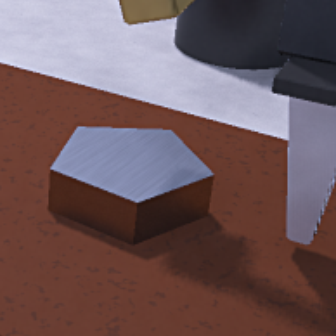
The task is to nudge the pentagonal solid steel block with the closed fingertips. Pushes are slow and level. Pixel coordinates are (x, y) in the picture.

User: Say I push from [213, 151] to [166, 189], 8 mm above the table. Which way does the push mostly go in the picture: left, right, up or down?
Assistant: left

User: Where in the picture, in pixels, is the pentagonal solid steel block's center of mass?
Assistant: [127, 179]

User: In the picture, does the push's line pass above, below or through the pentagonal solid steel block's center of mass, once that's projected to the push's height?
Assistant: Below it

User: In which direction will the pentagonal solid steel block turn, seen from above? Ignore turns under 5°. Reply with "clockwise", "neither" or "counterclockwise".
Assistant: clockwise
